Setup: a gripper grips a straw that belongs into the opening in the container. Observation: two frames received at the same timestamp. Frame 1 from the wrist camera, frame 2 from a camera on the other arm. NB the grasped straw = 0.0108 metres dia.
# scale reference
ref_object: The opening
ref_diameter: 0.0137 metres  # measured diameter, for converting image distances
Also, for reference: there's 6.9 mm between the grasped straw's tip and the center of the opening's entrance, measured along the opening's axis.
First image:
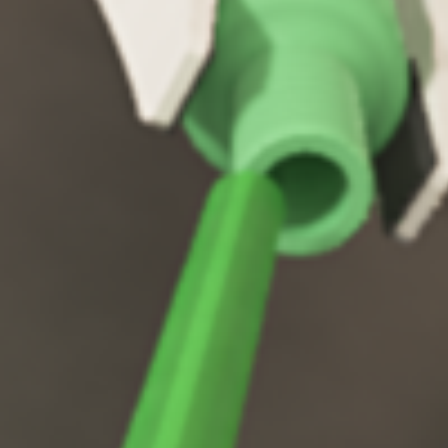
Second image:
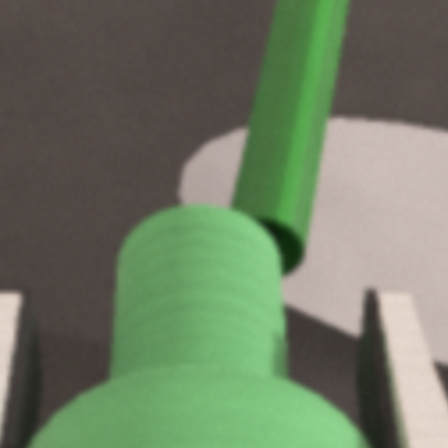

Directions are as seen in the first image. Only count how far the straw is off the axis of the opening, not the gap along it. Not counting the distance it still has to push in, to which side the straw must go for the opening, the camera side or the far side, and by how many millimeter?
To the far side, 2.3 mm.
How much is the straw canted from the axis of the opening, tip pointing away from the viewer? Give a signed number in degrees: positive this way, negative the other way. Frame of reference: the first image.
9
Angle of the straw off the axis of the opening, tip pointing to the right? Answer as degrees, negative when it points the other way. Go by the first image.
6
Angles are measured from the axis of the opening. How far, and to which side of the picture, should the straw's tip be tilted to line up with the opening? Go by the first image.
6° to the left
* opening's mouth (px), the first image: (303, 195)
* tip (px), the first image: (246, 208)
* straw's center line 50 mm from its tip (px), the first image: (206, 351)
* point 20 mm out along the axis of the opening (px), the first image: (310, 263)
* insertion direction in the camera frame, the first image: [0.03, -0.62, 0.79]
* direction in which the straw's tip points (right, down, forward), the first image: [0.15, -0.49, 0.86]
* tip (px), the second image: (263, 248)
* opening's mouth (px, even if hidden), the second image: (199, 268)
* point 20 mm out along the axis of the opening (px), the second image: (199, 173)
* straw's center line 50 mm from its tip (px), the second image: (307, 27)
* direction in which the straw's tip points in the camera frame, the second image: [-0.17, 0.70, -0.69]
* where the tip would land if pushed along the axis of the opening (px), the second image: (265, 284)
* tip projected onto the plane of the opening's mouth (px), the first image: (245, 185)
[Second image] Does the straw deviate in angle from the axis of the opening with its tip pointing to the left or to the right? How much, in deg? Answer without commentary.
left, 10°
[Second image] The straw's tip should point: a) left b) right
b
